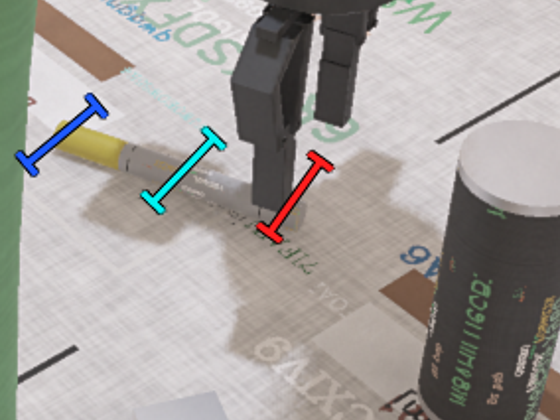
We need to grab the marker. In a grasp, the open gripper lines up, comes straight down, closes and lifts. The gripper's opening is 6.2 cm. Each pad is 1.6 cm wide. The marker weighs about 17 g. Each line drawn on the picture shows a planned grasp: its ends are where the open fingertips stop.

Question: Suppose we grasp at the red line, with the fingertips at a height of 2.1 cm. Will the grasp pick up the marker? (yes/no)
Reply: no
